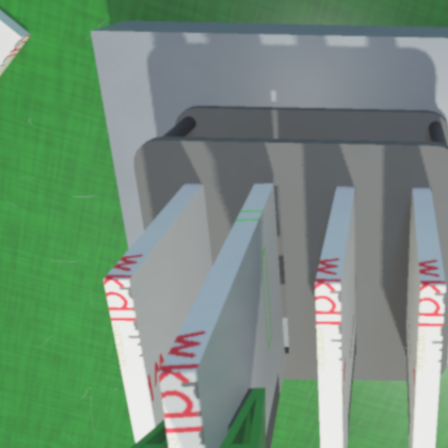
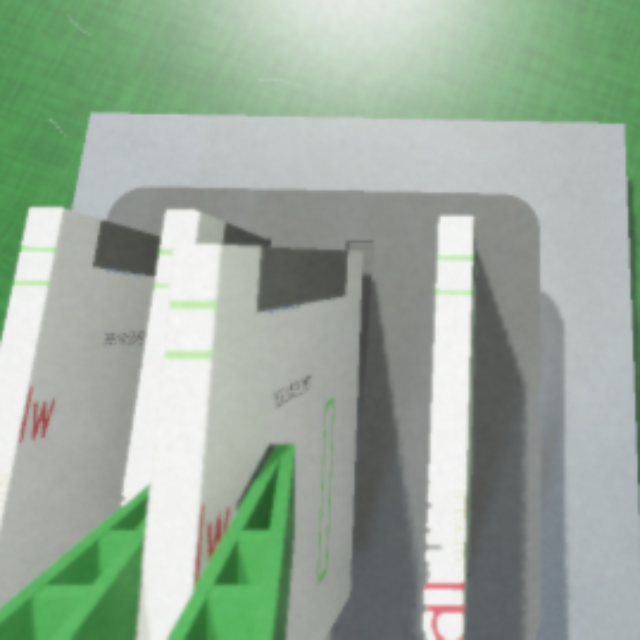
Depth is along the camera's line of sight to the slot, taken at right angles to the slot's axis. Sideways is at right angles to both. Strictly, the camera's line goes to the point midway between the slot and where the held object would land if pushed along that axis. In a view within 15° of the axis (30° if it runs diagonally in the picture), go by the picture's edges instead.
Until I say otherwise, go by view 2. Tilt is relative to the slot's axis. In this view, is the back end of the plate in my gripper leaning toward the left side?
Yes
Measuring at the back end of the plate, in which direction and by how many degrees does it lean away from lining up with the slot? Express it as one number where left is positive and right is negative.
+4°
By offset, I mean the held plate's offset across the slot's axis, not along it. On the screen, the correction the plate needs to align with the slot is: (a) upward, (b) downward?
(a) upward
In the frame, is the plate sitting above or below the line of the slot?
Below
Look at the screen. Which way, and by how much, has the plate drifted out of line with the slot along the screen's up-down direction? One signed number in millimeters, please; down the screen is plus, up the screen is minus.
+3 mm
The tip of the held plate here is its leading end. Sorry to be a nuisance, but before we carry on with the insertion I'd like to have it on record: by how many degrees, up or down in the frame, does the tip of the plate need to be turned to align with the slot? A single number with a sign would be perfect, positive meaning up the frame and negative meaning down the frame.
-5°
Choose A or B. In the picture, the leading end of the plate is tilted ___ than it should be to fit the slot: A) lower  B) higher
B
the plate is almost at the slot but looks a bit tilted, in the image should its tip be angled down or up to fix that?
its tip should be angled down.
